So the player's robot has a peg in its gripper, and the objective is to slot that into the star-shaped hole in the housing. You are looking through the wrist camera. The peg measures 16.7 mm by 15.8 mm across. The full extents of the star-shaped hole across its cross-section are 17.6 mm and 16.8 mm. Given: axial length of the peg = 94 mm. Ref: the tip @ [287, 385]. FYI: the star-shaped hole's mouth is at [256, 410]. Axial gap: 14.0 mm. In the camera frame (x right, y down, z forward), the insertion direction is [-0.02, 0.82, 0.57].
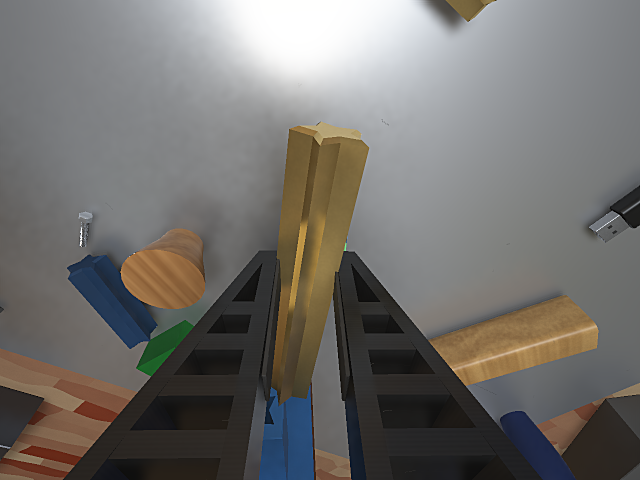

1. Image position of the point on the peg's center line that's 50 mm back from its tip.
[304, 288]
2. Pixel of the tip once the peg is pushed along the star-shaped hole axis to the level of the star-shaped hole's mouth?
[288, 404]
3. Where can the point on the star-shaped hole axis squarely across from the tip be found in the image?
[252, 391]
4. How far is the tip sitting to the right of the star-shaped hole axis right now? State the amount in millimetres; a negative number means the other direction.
+13.0
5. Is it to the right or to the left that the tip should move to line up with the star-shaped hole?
left
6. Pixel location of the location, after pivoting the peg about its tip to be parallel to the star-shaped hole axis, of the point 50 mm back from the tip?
[281, 288]
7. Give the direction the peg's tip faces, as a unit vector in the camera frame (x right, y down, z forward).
[-0.15, 0.82, 0.55]
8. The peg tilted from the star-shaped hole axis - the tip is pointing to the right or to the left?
left
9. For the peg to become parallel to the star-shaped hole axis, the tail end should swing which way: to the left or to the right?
left
